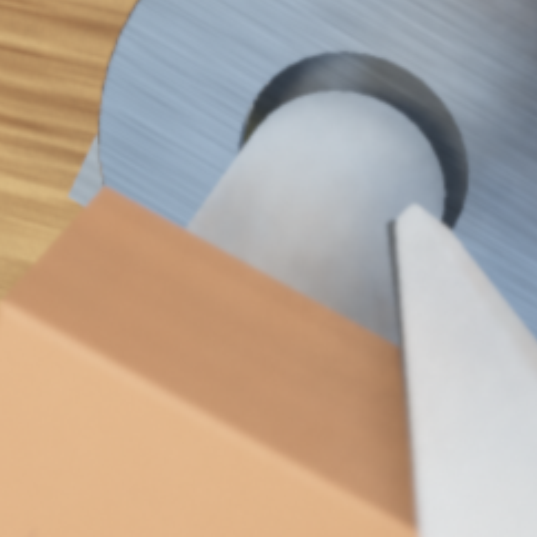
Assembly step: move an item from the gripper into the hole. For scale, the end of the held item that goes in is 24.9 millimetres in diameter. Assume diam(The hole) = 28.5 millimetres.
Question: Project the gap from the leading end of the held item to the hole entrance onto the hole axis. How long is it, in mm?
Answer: 1 mm
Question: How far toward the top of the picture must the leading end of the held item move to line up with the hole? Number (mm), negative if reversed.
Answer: 3
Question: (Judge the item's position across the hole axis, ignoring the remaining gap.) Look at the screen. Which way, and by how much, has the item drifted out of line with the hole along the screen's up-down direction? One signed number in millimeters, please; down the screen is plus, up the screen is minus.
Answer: +3 mm
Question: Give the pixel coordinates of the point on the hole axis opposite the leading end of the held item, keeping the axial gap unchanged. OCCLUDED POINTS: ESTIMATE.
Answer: (348, 169)
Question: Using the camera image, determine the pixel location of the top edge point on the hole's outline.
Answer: (352, 52)
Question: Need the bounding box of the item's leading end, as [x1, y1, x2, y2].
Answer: [240, 92, 443, 285]
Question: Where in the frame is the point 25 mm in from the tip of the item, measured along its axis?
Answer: (298, 273)
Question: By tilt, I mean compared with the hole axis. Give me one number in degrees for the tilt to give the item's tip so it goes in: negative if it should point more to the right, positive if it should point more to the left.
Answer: -5°
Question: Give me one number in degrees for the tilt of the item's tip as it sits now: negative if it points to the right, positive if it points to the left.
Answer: +5°
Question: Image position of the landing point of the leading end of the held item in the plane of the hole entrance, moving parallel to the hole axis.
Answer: (343, 187)
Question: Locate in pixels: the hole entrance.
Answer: (351, 166)
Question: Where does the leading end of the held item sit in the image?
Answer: (340, 190)
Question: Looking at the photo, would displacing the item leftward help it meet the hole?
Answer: No
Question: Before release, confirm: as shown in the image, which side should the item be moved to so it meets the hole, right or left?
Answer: Right
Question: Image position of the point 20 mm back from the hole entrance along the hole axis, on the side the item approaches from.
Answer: (303, 225)
